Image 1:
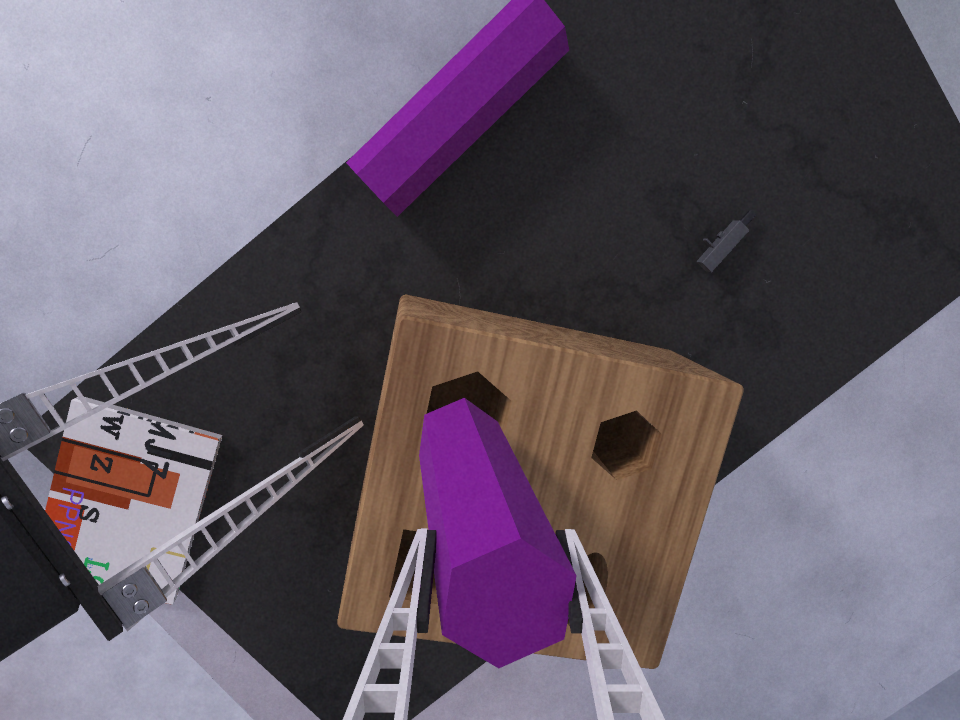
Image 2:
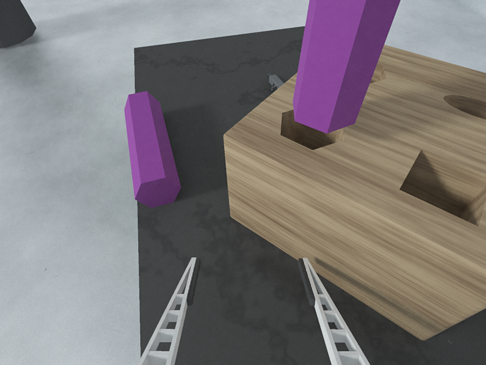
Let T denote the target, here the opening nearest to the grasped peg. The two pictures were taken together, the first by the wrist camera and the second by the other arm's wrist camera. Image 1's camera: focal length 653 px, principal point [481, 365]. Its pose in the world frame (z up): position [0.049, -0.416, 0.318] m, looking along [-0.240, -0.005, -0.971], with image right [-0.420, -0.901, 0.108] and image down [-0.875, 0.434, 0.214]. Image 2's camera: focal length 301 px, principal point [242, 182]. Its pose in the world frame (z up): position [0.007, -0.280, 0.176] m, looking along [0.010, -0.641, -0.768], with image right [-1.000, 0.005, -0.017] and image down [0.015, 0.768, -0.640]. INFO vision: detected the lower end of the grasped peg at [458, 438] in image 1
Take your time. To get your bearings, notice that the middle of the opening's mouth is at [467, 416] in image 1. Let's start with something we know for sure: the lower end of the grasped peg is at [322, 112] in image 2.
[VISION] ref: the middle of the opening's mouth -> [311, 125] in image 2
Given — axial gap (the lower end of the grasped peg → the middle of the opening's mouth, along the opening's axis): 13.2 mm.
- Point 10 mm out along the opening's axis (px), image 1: [469, 424]
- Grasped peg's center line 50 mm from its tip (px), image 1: [476, 496]
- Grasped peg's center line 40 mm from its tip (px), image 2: [345, 23]
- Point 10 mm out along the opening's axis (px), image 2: [315, 109]
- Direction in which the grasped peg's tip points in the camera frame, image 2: [-0.02, 0.66, 0.76]
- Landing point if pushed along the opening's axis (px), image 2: [317, 133]
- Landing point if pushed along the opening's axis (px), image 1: [456, 427]

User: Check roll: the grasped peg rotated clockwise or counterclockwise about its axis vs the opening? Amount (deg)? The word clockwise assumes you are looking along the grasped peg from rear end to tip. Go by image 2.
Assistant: Counterclockwise, 5°

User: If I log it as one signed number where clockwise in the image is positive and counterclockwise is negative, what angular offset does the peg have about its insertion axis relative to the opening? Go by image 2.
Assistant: -5°

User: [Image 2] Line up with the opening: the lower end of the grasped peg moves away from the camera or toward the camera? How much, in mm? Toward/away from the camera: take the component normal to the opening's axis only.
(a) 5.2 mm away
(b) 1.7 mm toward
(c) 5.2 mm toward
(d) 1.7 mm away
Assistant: a

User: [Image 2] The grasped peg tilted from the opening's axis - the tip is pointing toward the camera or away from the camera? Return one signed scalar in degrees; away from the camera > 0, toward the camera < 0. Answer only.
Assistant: -2

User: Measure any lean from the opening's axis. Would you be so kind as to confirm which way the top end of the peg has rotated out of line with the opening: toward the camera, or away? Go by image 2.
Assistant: Away

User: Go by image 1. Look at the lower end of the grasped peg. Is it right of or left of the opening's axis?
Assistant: Left

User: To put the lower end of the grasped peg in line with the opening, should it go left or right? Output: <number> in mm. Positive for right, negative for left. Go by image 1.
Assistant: 5.5
